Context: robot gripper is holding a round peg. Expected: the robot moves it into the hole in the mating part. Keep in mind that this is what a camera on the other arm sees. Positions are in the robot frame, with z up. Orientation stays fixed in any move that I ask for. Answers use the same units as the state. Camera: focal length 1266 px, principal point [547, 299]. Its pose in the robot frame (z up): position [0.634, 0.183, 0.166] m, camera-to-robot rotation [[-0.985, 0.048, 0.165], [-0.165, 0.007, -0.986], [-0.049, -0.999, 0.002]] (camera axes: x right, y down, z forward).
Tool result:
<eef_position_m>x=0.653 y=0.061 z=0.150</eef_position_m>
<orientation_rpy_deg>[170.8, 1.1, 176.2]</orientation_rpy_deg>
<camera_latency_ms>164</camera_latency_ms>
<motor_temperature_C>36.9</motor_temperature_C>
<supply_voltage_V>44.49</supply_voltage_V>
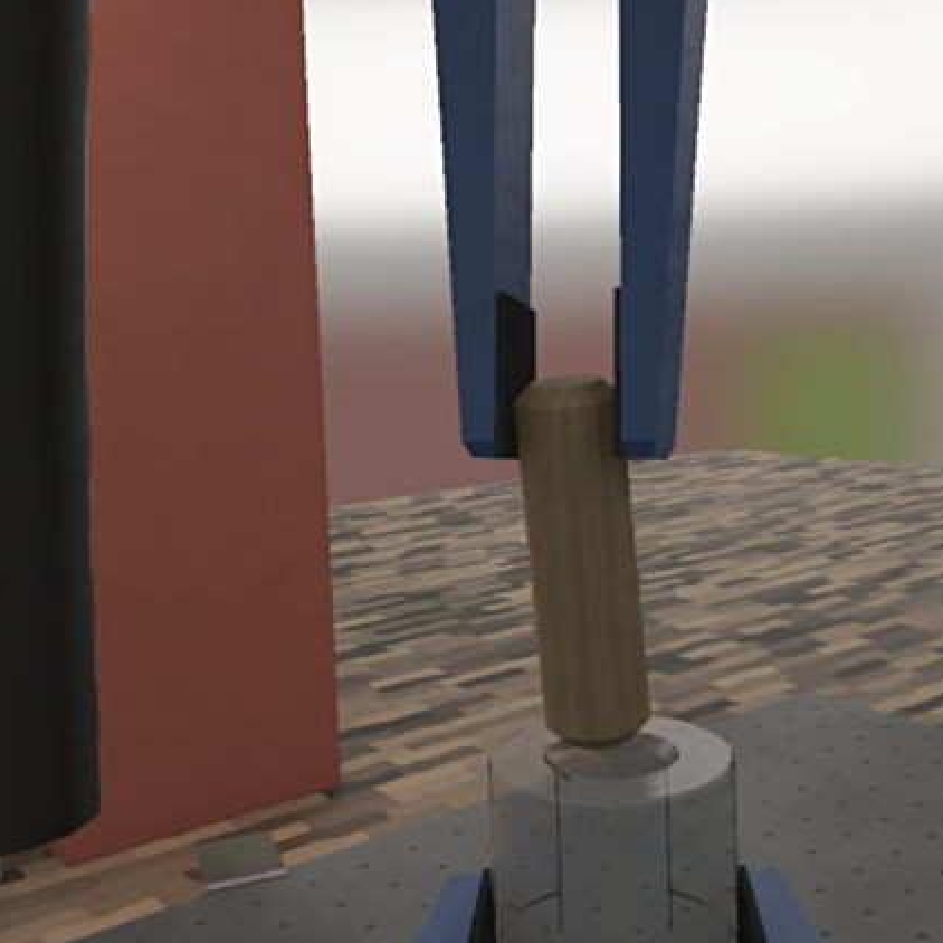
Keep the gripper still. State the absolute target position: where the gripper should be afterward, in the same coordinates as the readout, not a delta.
x=0.653 y=0.061 z=0.150
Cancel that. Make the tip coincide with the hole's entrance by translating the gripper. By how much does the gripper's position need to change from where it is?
x=-0.001 y=0.001 z=-0.001
